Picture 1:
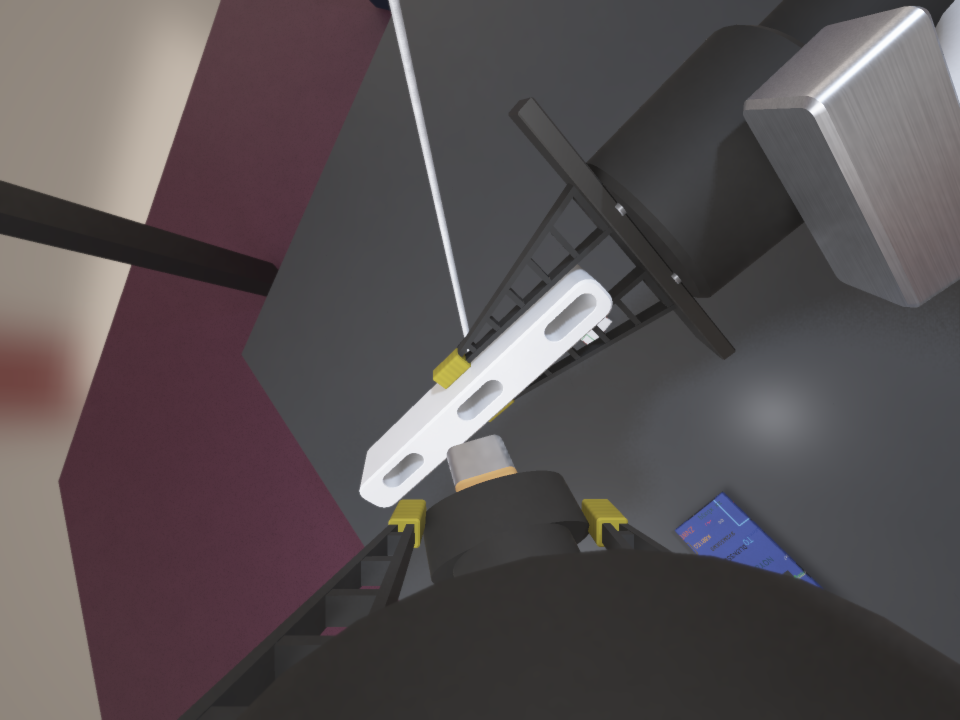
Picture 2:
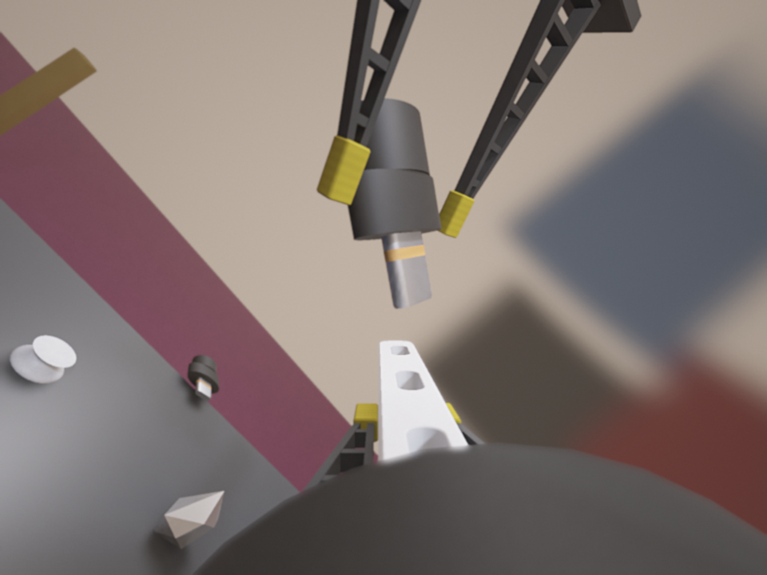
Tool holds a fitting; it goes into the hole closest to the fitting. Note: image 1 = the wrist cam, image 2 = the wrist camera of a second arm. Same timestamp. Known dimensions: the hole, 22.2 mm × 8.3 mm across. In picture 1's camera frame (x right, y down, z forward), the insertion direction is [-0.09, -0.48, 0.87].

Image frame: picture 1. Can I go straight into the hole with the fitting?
Not yet. Swing the fitting's back end 9° to the left and 6° toward the viewer, pivoting on its leading end. Twist it 37° anticlockwise, as seen from its back end. Shift the fitting 5 mm to the right and 1 mm toward the viewer. Then slide it straight in.

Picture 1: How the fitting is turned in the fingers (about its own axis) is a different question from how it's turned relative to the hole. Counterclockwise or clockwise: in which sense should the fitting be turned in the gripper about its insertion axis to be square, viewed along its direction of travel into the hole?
Clockwise

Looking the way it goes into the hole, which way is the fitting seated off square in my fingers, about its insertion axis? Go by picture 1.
Counterclockwise

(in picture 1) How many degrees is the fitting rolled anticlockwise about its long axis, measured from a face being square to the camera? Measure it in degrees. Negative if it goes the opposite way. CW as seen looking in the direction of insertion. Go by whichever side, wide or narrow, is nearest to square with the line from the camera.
-7
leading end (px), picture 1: (473, 446)
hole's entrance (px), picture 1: (480, 400)
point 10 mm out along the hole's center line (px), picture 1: (482, 415)
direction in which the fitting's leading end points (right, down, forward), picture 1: [-0.25, -0.54, 0.81]
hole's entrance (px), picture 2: (408, 379)
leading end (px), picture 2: (413, 302)
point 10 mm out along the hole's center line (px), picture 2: (408, 348)
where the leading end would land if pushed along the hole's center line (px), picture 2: (413, 375)
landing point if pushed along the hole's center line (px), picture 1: (468, 405)
